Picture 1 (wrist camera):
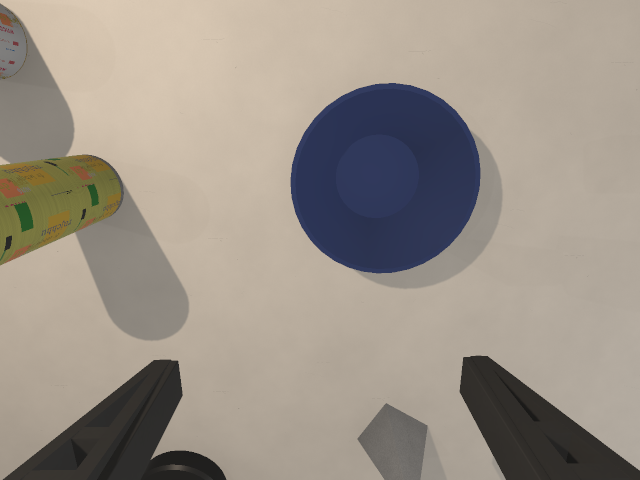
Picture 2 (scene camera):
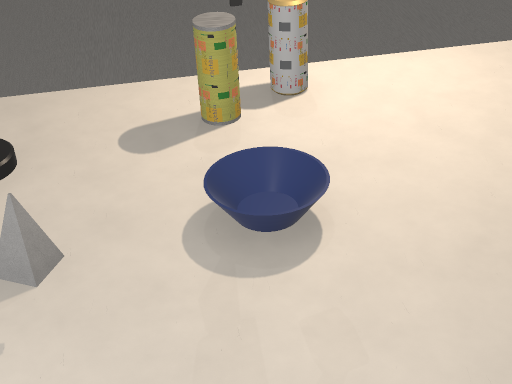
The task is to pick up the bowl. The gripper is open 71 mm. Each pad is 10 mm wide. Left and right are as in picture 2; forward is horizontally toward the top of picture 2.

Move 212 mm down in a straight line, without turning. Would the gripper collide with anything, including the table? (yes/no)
no
